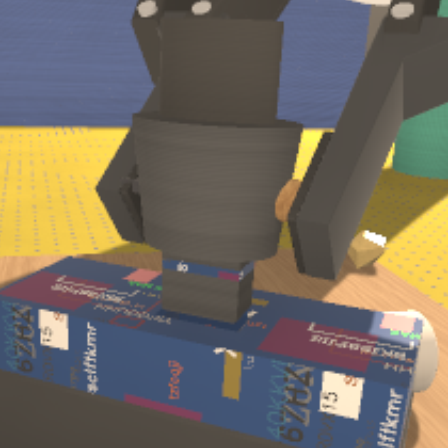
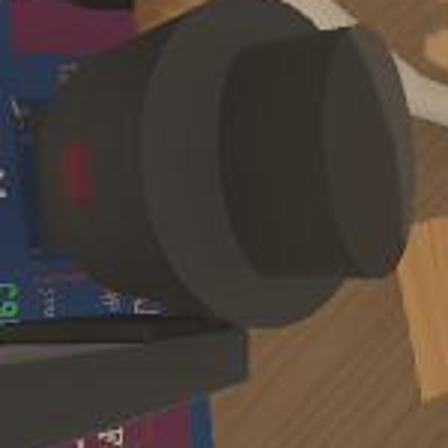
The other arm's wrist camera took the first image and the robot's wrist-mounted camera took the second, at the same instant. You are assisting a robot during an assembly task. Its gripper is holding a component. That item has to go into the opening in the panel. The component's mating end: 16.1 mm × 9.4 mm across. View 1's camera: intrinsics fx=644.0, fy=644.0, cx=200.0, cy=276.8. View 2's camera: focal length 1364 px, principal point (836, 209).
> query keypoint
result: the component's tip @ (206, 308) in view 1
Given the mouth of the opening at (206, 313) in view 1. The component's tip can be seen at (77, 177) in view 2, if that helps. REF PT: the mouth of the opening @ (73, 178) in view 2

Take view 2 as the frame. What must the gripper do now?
It's lined up and straight, so slide it straight in.

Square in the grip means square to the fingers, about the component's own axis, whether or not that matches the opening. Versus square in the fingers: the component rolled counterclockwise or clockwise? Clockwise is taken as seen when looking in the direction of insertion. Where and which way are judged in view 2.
counterclockwise

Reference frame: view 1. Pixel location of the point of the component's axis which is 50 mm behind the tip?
(219, 50)

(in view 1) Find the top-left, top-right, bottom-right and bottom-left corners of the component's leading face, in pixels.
(163, 309), (181, 295), (249, 308), (234, 323)

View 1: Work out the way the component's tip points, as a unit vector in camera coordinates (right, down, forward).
[-0.04, 0.94, 0.33]

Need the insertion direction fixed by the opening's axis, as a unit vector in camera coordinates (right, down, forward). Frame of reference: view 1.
[-0.04, 0.94, 0.34]

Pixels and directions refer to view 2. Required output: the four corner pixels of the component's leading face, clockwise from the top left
(29, 110), (111, 110), (122, 241), (41, 248)

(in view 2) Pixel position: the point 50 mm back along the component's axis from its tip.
(337, 154)

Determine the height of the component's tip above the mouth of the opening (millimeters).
0.9 mm

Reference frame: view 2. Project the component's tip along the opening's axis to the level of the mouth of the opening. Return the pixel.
(73, 178)

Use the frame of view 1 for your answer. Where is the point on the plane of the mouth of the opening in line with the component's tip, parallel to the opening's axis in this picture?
(206, 313)
